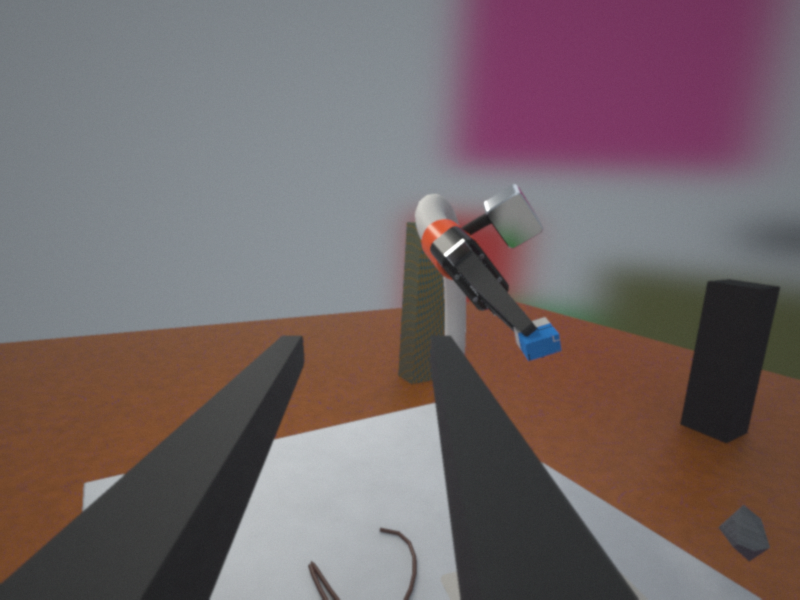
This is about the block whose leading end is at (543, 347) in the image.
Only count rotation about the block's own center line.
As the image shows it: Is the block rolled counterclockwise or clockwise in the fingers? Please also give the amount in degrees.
22 degrees clockwise

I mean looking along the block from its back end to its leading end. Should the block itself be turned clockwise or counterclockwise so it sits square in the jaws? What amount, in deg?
22 degrees clockwise

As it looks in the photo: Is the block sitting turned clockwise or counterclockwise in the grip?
clockwise

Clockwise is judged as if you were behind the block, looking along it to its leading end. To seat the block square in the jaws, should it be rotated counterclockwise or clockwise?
clockwise
